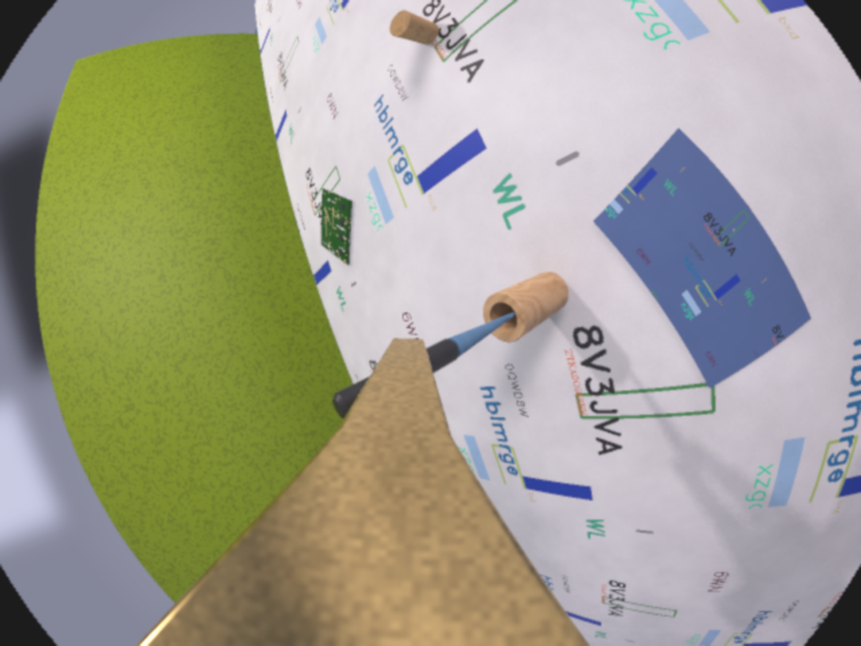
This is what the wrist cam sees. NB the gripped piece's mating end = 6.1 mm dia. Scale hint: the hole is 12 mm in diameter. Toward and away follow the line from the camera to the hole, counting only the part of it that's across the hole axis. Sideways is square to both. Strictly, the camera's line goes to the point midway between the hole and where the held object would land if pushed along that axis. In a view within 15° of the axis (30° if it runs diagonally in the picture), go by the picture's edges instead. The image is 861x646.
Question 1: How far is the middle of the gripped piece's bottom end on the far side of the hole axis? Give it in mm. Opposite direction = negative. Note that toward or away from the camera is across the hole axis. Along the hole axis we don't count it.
-6

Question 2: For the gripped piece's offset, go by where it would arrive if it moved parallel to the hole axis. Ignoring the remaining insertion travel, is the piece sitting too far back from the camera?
No.

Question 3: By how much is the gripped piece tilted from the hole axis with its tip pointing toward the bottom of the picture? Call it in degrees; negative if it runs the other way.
-0.2
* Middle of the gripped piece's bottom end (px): (513, 314)
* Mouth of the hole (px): (503, 318)
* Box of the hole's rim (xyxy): [489, 302, 517, 333]
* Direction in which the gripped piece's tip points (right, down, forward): [0.71, -0.31, 0.63]
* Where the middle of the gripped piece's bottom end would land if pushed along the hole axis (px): (515, 312)
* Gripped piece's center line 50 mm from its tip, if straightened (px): (400, 375)
